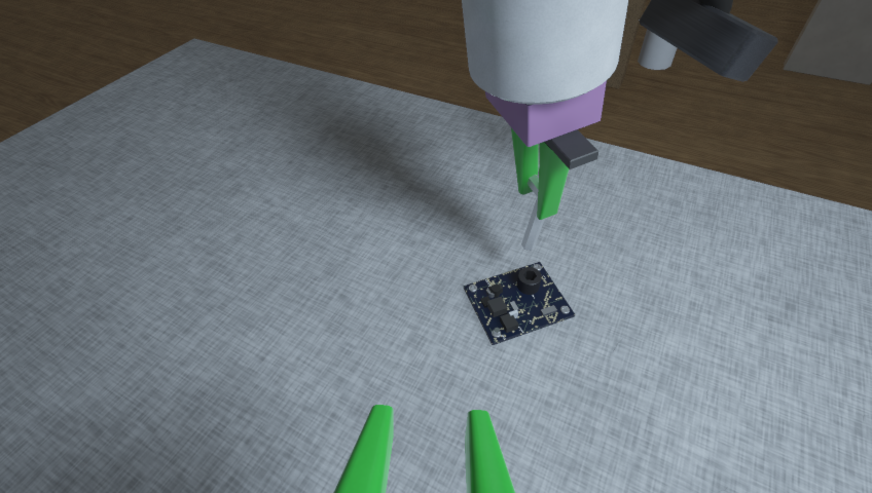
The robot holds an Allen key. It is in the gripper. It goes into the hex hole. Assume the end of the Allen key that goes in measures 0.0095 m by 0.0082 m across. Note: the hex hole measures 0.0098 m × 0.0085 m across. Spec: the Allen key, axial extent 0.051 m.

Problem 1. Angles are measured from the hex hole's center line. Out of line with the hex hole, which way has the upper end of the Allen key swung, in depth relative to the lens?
Away from the lens

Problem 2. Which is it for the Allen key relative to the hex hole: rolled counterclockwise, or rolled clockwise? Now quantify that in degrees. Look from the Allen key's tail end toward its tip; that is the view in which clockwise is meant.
0°

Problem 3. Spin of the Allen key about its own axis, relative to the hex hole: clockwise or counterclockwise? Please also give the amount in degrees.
0°

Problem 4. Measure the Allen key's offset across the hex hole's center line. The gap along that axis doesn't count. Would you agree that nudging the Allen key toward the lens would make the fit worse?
No

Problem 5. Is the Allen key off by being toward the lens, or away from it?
Away from the lens, 8 mm.

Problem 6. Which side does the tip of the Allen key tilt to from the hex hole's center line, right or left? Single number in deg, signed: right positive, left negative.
-7

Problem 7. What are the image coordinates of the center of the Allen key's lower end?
(527, 246)

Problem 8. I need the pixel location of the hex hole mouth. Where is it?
(530, 275)

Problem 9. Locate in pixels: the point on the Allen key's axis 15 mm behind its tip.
(533, 231)

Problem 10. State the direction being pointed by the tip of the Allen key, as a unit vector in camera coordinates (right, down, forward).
[-0.10, 0.70, 0.71]

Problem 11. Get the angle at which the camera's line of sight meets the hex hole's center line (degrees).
39

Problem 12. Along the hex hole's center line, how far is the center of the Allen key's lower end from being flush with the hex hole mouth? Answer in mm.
21 mm

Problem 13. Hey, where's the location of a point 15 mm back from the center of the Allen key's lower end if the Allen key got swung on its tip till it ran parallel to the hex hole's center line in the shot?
(530, 231)

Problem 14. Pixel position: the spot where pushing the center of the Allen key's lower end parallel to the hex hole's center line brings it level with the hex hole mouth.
(524, 265)
